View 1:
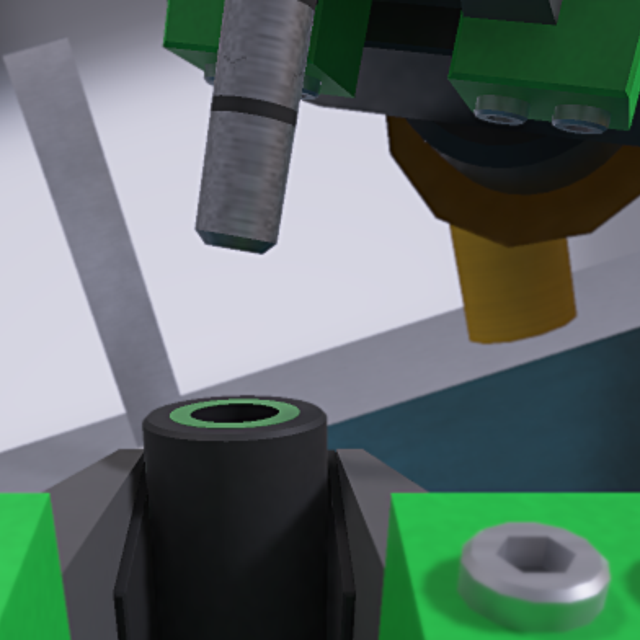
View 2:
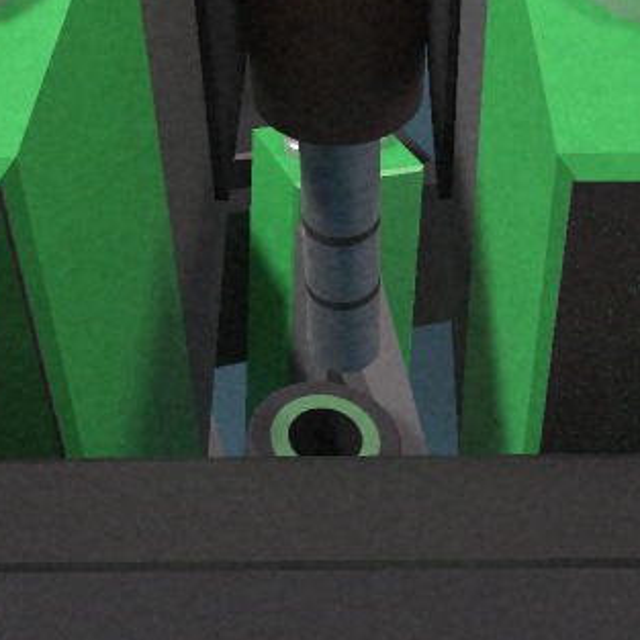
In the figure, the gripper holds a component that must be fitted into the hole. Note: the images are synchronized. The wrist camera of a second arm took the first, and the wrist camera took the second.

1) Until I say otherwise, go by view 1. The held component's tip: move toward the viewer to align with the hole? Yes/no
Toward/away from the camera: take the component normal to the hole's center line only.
yes
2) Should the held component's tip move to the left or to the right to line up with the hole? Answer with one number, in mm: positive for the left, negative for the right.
0
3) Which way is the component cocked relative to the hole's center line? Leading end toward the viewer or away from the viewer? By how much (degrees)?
4° toward
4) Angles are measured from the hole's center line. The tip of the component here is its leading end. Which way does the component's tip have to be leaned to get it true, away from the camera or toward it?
Away
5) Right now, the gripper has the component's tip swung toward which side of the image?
Left
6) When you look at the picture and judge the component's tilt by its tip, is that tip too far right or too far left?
The tip is too far left.
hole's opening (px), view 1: (234, 413)
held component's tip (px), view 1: (234, 249)
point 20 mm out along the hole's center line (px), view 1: (224, 136)
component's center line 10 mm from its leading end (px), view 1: (255, 105)
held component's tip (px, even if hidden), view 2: (344, 350)
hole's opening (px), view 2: (325, 437)
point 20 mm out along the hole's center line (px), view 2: (355, 272)
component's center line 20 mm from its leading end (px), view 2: (340, 186)
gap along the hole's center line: 12 mm
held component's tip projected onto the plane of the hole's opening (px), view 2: (326, 448)
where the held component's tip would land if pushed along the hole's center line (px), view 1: (239, 409)
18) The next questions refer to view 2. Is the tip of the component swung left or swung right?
It's swung right.
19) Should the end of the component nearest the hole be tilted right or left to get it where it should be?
left
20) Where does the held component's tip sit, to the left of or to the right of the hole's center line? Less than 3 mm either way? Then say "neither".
neither
